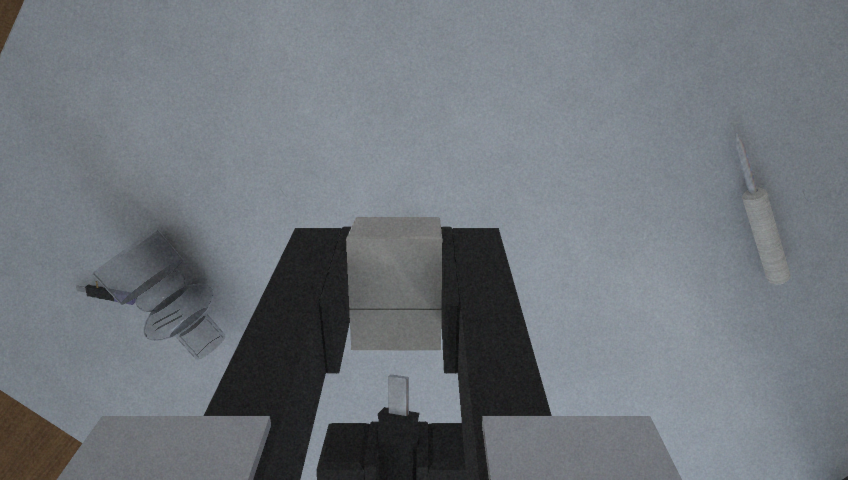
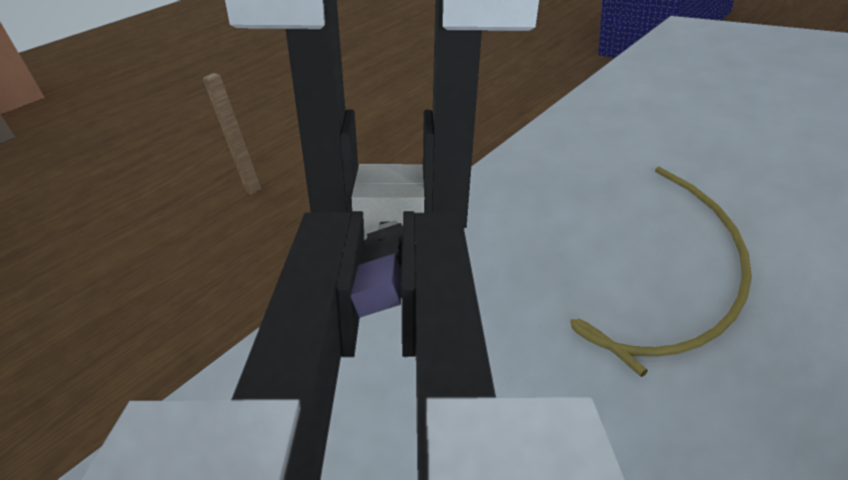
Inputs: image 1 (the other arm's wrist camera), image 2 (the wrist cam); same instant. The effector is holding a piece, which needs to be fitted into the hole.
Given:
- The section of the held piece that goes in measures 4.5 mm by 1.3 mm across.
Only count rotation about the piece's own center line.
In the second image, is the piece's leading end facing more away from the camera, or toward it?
away

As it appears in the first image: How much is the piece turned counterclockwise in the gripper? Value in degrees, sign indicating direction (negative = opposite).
-19.0

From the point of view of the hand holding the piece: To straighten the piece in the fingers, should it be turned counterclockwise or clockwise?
clockwise

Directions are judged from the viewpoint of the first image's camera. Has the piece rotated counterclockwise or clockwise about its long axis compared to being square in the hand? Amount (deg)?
19.0 deg clockwise
